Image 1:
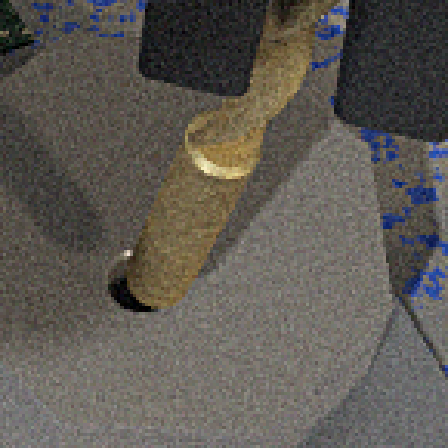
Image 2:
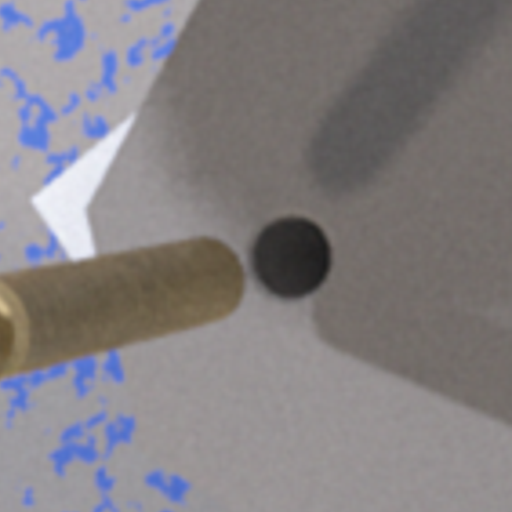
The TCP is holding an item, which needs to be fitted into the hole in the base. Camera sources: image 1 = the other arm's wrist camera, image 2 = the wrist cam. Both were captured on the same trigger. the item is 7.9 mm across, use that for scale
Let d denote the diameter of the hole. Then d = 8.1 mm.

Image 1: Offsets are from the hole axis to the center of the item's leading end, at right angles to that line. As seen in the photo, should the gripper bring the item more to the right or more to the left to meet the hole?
It should bring it more to the left.
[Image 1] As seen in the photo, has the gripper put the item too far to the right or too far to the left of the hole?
It has put it too far to the right.
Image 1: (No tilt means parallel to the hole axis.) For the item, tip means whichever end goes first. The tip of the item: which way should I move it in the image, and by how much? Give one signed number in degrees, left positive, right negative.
-6°
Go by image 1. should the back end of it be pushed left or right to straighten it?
left
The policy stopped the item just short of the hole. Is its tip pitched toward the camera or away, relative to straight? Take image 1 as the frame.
Its tip is pitched away from the camera.
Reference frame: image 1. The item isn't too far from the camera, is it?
No, it isn't.
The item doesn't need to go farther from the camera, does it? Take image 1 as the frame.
Yes, it does.
